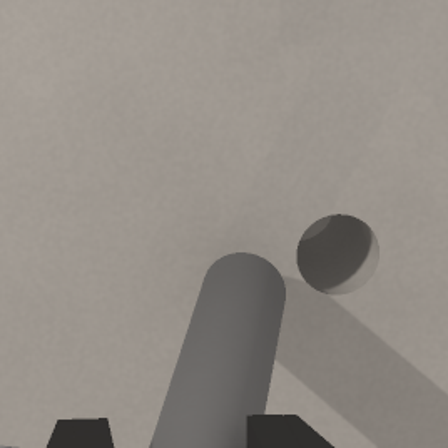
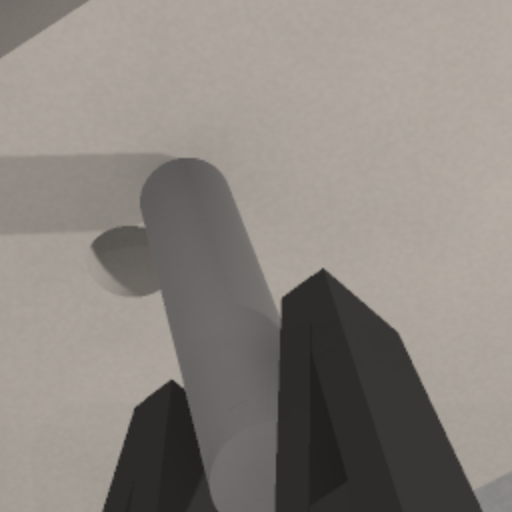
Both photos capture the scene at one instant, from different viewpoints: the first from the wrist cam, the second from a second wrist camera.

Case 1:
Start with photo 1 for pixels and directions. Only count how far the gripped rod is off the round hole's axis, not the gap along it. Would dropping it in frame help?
No
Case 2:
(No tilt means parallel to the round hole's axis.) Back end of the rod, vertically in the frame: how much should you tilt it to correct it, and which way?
5°, up
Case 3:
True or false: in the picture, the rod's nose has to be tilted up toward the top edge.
False
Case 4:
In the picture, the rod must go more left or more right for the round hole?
More right
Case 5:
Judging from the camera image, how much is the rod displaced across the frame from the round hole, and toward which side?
11.7 mm toward the left
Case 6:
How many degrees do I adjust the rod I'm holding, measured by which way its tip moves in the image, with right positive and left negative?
-15°
